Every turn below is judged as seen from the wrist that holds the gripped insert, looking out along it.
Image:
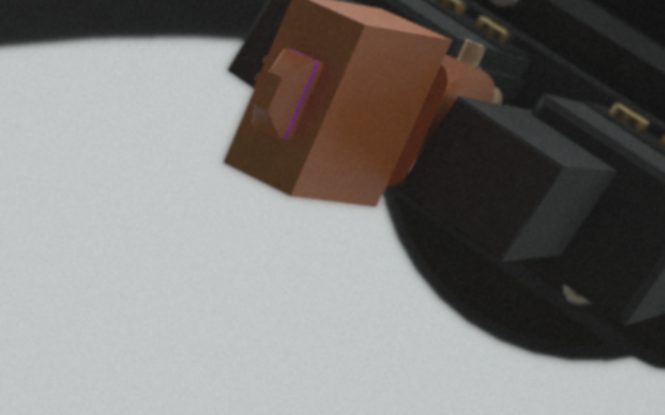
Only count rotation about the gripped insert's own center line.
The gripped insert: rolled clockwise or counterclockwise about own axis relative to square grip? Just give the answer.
Clockwise
